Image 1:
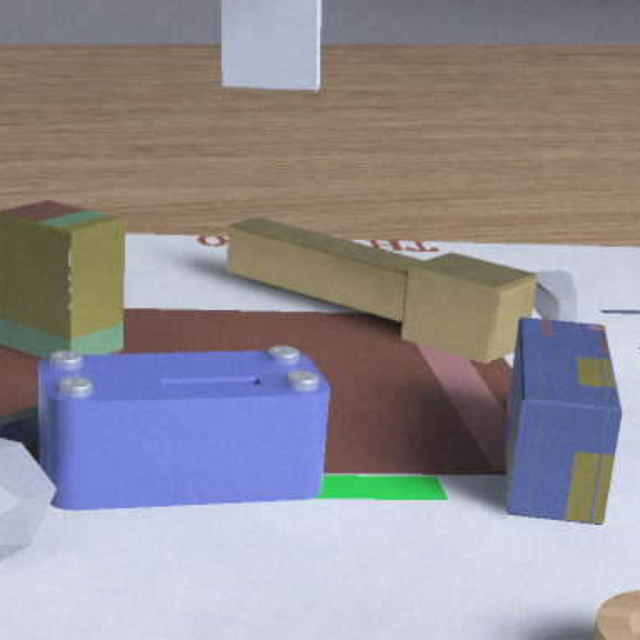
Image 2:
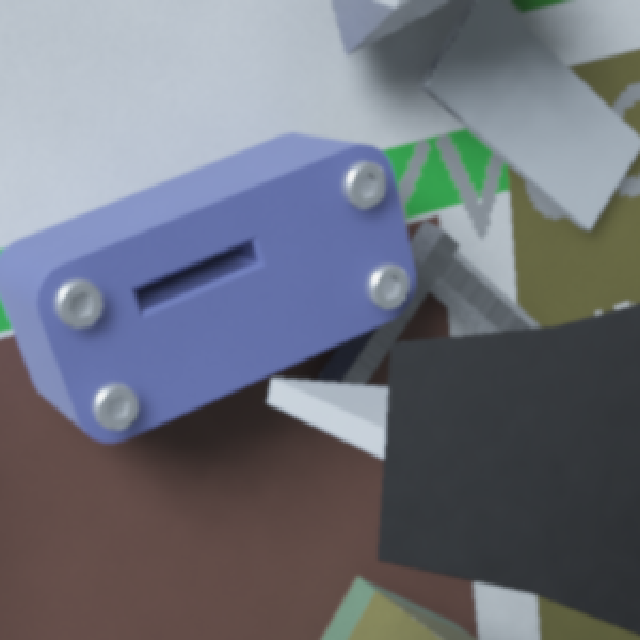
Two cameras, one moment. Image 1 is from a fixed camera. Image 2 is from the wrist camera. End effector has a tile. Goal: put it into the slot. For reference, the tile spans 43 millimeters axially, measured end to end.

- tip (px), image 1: (270, 87)
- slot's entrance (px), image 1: (211, 381)
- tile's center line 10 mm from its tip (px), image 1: (270, 31)
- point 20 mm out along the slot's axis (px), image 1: (216, 284)
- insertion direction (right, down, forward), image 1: [-0.05, 0.91, 0.42]
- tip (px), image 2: (345, 395)
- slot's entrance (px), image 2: (199, 276)
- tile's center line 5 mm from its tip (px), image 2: (372, 407)
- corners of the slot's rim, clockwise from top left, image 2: (137, 291), (254, 241), (260, 263), (144, 312)
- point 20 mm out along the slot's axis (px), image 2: (260, 303)
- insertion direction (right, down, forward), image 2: [-0.42, -0.36, 0.84]
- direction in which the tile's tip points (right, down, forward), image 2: [-0.47, -0.34, 0.82]
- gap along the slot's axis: 57.2 mm
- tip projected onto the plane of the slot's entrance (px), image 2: (144, 293)
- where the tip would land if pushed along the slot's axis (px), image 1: (253, 382)
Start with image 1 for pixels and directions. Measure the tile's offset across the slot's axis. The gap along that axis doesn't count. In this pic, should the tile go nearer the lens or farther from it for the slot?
Nearer
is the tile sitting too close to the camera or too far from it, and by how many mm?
too far from the camera, 1.1 mm
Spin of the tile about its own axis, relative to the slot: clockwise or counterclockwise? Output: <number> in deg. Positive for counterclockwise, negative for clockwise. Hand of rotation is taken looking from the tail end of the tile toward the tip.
-28
